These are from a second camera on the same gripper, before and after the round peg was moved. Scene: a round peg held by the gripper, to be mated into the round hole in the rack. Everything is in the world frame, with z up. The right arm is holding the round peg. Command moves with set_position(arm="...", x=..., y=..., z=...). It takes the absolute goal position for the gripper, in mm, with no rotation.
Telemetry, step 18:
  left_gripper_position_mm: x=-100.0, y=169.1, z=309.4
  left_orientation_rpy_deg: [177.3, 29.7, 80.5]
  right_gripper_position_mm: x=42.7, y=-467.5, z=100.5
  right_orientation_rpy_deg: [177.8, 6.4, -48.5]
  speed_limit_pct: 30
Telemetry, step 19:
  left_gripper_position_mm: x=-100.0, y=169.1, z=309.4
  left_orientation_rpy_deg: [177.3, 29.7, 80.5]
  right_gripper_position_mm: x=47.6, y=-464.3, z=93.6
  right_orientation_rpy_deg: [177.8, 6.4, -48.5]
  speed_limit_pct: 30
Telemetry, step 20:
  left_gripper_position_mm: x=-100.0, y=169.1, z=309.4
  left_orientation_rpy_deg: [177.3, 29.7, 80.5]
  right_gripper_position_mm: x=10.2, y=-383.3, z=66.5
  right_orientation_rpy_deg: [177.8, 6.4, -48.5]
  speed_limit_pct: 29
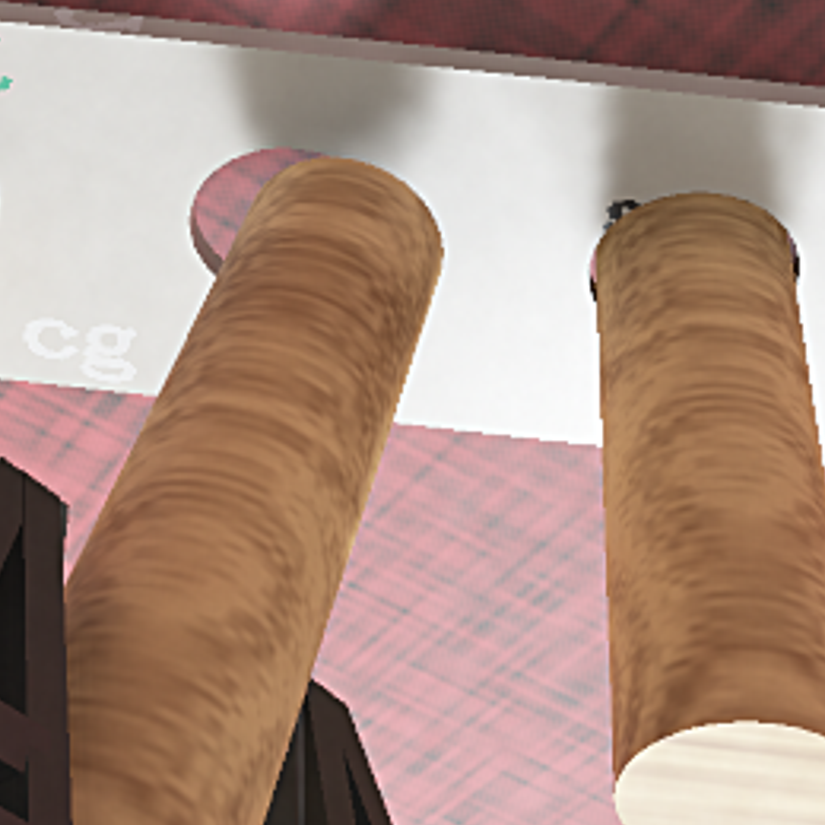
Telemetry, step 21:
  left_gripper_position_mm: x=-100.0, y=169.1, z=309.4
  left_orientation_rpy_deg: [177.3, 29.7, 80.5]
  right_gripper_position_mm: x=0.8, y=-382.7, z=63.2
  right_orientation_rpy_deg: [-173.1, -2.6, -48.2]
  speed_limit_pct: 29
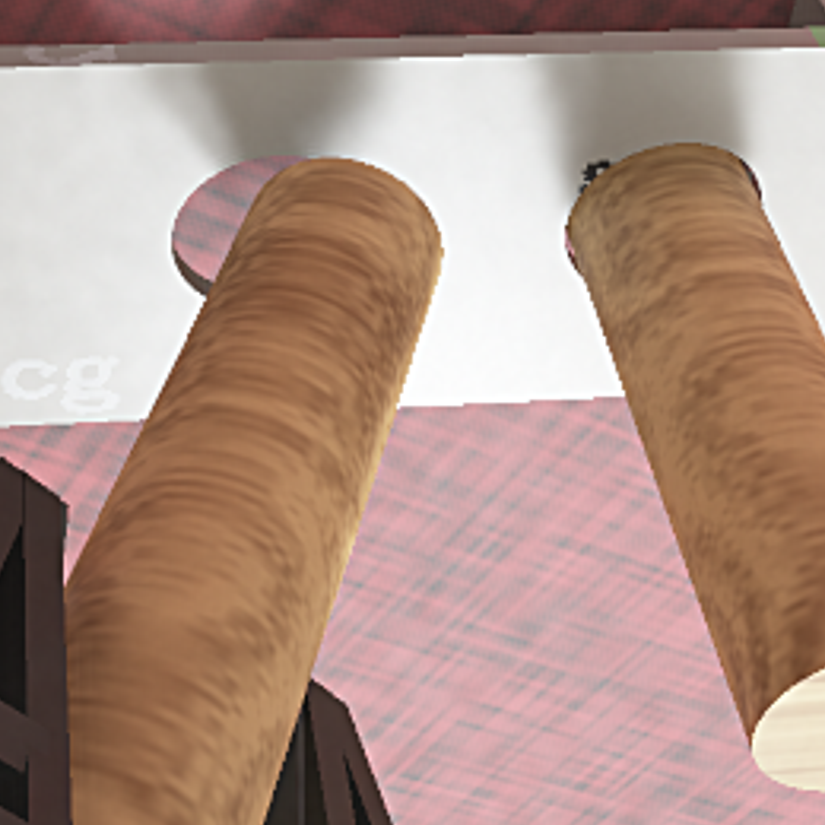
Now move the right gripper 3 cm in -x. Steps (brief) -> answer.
Now at x=0.8, y=-382.7, z=63.2
Move by x=-30.0, y=0.0, z=0.0
x: 0.8 - 30.0 = -29.2
y: -382.7 + 0.0 = -382.7
z: 63.2 + 0.0 = 63.2
Final answer: set_position(arm="right", x=-29.2, y=-382.7, z=63.2)
